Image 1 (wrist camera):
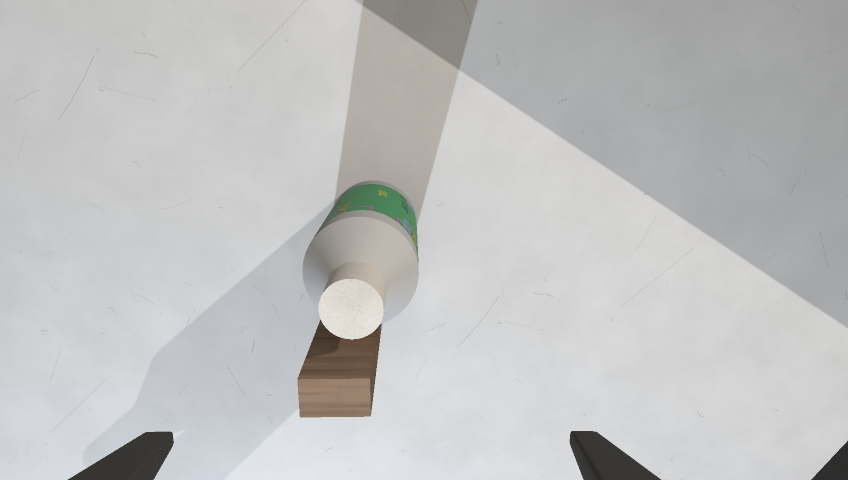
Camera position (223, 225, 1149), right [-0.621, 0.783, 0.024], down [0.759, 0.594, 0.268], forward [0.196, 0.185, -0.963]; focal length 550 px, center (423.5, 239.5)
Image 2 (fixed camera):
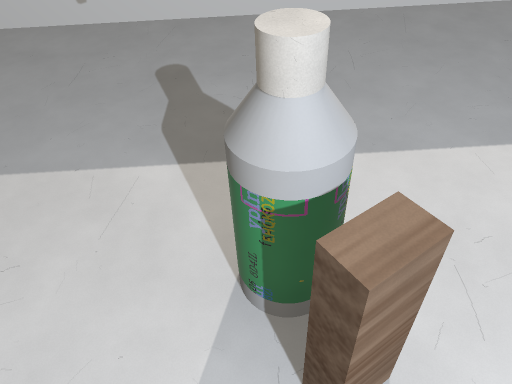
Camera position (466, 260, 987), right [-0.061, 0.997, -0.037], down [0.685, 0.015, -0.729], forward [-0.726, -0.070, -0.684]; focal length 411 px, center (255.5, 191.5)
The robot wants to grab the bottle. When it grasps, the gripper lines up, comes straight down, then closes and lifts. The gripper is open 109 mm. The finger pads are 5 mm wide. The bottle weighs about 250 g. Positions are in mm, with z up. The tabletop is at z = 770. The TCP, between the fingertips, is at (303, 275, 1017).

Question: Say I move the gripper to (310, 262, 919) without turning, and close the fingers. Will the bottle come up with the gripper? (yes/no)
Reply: yes

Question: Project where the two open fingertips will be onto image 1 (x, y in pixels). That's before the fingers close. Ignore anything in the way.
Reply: (231, 298) and (477, 299)

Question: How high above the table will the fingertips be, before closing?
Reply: 149 mm

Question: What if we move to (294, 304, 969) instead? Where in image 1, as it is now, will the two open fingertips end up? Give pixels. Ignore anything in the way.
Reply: (311, 381) and (608, 381)

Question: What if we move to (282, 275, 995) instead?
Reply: (240, 345) and (596, 346)

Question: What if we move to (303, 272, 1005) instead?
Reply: (181, 407) and (551, 407)

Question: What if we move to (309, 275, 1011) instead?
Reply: (169, 440) and (550, 440)

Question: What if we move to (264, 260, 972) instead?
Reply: (253, 250) and (578, 252)

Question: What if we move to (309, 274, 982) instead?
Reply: (205, 384) and (528, 384)
